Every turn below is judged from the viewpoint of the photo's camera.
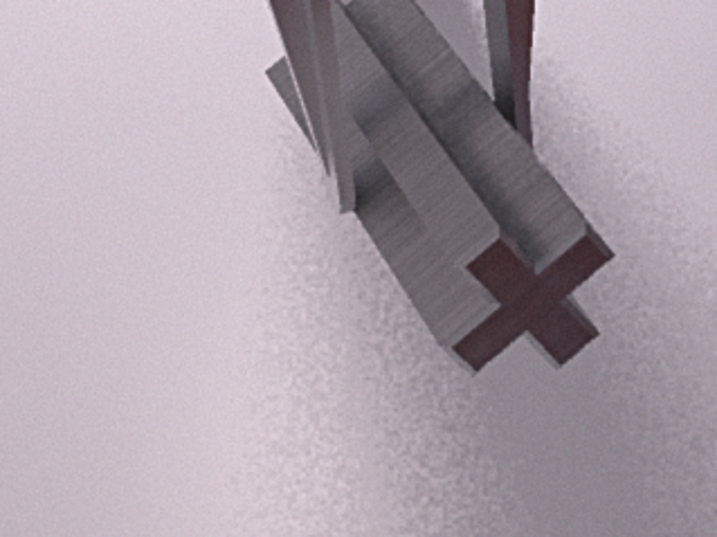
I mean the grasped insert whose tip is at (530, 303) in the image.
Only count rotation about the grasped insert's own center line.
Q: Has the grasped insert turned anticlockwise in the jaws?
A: Yes
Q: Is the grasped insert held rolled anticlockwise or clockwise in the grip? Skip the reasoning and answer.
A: Anticlockwise
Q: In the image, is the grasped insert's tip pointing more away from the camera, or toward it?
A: Toward
